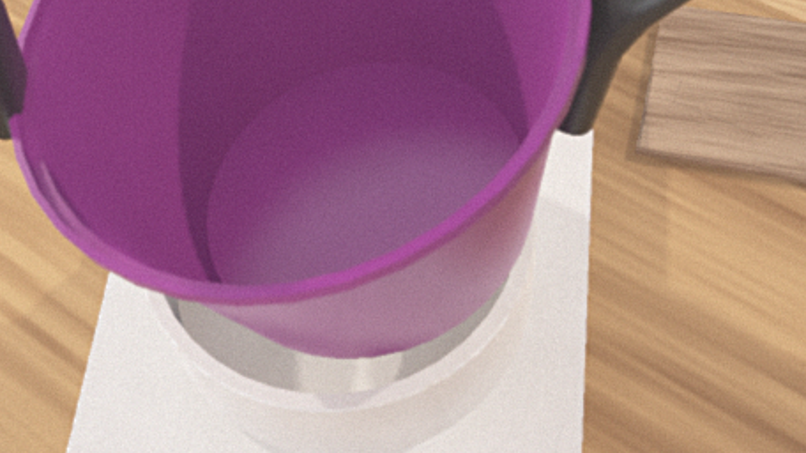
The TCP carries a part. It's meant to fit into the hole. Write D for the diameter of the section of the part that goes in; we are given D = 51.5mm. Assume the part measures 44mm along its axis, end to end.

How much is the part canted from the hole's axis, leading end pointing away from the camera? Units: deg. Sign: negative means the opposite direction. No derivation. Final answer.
-2

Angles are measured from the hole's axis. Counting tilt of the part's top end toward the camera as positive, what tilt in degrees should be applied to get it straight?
2°

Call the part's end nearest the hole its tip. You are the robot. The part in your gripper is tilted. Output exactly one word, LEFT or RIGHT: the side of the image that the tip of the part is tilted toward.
RIGHT

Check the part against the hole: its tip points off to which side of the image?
Right

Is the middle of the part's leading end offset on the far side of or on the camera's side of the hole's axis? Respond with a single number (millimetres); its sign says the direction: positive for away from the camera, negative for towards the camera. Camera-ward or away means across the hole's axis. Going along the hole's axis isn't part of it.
-1
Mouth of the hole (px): (332, 218)
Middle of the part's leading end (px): (362, 200)
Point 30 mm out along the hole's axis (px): (308, 113)
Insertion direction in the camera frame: [0.14, 0.47, 0.87]
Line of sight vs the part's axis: 32 degrees
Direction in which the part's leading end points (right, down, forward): [0.28, 0.47, 0.84]
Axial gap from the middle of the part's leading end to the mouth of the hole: 5 mm
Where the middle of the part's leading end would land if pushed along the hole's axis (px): (365, 217)
